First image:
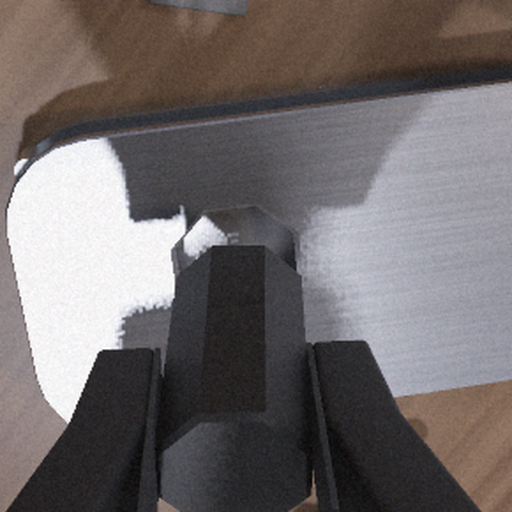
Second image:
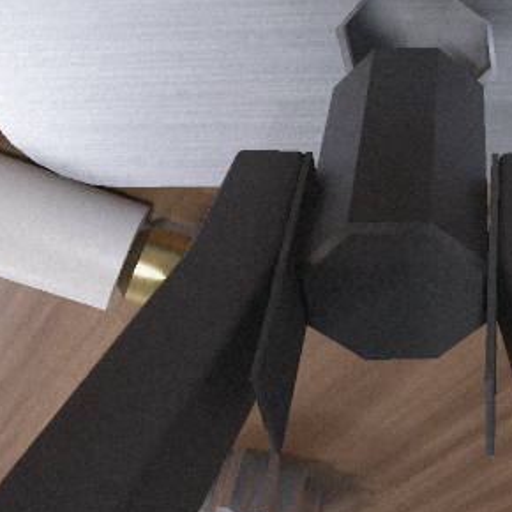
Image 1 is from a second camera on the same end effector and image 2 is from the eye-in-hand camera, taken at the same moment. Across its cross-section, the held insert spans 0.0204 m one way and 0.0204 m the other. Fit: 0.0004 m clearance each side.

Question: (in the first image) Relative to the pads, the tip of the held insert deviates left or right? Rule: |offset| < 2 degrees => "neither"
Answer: right

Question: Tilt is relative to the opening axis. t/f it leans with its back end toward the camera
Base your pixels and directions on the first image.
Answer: false

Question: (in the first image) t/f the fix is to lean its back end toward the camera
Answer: true

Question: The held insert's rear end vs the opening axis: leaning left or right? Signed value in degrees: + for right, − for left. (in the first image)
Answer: -7
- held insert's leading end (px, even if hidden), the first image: [239, 293]
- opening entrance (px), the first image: [237, 265]
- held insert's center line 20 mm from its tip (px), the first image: [236, 379]
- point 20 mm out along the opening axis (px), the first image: [247, 325]
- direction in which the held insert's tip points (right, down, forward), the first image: [0.00, -0.42, 0.91]
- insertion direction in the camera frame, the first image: [-0.10, -0.30, 0.95]
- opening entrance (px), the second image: [417, 53]
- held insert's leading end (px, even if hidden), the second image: [410, 109]
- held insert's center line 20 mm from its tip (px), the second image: [403, 198]
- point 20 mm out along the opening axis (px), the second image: [397, 145]
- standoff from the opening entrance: 11.6 mm
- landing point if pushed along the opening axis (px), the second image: [421, 58]
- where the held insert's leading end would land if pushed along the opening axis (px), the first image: [234, 260]

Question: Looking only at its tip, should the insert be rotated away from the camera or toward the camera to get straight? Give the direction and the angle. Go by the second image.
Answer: Toward the camera, 9°

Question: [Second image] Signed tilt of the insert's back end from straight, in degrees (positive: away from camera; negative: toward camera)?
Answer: -9°
